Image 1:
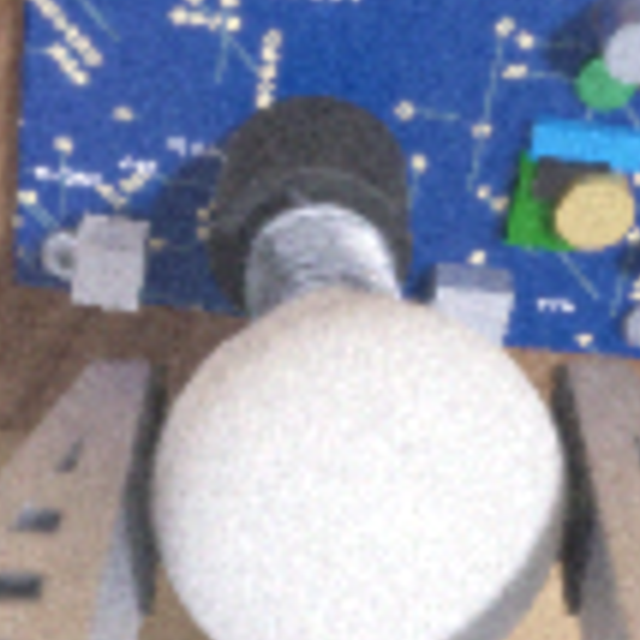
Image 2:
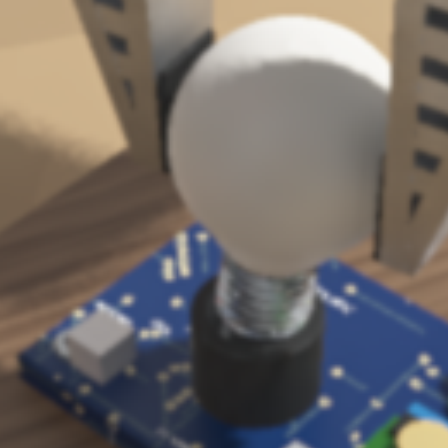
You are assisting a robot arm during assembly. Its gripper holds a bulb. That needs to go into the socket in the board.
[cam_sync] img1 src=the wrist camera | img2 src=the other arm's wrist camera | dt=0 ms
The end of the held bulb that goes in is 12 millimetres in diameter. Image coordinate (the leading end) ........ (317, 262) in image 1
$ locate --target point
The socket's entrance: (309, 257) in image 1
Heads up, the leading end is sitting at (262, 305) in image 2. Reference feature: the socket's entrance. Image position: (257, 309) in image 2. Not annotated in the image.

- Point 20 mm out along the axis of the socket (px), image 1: (300, 413)
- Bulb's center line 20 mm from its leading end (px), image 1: (345, 422)
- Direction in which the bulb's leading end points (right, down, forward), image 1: [-0.12, -0.38, 0.92]
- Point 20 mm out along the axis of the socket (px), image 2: (260, 185)
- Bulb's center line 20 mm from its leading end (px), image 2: (282, 191)
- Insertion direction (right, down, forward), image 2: [0.00, 0.72, 0.69]
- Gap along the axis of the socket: 1 mm
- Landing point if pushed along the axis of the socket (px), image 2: (262, 310)
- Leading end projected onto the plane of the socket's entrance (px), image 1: (317, 256)
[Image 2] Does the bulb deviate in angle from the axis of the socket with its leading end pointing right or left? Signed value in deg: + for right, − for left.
-6
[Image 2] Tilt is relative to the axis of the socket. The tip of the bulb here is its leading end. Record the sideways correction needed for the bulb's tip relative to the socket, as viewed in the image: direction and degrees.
Right, 6°
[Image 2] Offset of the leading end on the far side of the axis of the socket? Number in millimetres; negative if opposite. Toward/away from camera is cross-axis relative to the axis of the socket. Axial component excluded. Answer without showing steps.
0
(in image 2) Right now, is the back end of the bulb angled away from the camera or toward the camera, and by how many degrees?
Toward the camera, 4 degrees
